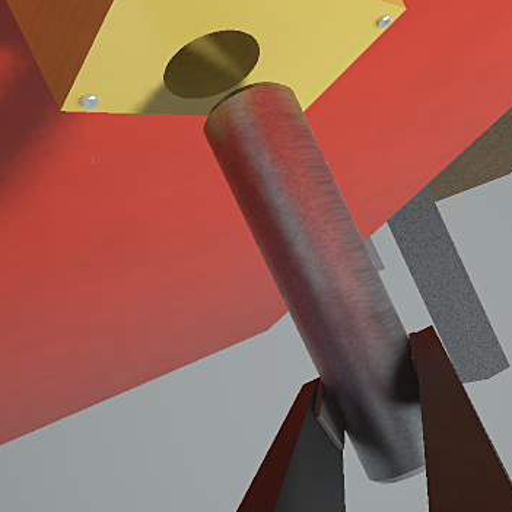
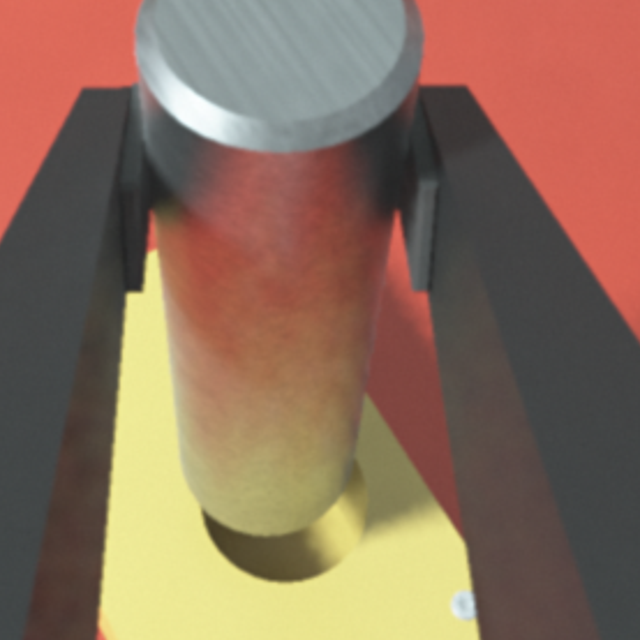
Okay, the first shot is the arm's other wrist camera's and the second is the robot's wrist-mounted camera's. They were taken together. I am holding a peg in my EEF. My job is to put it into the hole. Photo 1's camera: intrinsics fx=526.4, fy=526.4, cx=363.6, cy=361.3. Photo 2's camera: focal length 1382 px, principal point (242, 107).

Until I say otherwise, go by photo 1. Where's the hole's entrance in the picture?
(213, 67)
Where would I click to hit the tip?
(247, 109)
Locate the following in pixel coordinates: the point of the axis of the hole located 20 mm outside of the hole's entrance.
(244, 134)
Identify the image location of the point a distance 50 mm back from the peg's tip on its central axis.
(324, 272)
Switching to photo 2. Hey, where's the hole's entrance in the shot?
(283, 498)
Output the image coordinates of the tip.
(266, 453)
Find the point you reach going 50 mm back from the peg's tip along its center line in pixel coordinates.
(270, 310)
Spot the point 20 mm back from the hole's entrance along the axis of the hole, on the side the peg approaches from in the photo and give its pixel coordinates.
(286, 453)
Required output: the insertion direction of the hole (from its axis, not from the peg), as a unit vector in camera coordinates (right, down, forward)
[0.00, 0.58, 0.82]
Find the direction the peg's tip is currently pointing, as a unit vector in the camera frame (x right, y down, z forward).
[0.00, 0.58, 0.82]
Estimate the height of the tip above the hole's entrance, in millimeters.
13.3 mm
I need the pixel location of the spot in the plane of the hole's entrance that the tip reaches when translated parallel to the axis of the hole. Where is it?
(265, 482)
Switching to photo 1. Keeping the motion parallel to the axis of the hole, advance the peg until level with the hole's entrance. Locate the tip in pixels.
(226, 64)
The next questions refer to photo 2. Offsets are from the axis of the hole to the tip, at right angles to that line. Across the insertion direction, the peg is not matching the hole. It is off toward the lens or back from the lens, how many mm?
Back from the lens, 2.4 mm.
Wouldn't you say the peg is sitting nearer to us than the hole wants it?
No
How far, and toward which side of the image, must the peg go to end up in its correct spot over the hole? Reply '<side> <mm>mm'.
right 3.2mm
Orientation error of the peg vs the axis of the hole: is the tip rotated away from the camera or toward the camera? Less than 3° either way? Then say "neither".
neither
